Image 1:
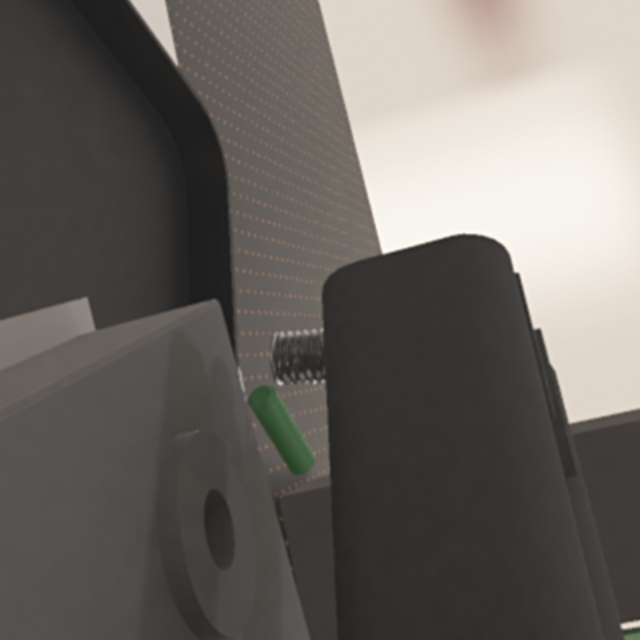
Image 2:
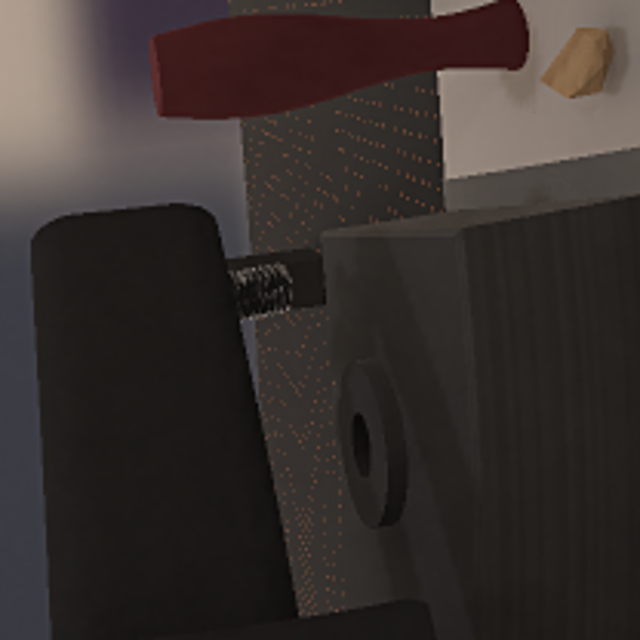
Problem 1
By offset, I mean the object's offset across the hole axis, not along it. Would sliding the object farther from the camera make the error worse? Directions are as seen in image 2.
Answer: Yes

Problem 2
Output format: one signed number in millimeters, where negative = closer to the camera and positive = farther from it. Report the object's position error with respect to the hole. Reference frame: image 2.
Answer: 8.9

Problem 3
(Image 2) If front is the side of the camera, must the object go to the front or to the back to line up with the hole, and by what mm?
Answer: To the front, 8.9 mm.

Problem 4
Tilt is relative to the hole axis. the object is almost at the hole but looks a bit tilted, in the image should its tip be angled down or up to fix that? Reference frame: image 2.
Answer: its tip should be angled down.

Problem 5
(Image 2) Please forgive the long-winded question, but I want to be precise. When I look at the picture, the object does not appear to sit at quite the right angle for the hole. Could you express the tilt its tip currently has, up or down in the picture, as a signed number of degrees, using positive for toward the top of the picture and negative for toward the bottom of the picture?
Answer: +3.8°

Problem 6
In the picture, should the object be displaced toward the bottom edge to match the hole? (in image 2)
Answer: Yes

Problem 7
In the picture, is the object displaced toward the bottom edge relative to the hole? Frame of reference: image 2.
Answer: No

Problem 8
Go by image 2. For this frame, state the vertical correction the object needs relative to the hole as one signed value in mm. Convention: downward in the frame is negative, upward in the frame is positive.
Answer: -19.3 mm

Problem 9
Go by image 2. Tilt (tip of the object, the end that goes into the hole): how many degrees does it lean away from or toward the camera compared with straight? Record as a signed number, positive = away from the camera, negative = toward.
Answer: 8.6°

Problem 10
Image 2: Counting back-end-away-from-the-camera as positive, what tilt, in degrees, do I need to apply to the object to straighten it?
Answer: 8.6 degrees

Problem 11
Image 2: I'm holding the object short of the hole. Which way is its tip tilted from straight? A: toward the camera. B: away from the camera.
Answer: B
